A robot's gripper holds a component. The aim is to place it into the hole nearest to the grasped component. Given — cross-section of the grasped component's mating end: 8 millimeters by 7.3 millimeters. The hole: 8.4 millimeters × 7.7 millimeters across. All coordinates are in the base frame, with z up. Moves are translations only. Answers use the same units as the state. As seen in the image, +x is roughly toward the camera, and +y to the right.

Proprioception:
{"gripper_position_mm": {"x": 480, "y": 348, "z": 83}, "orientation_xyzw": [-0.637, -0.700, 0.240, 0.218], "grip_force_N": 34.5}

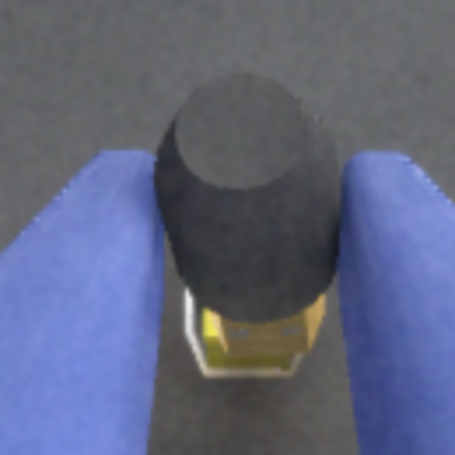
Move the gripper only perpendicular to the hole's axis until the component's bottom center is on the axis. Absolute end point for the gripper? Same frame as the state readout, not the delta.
{"x": 479, "y": 347, "z": 83}
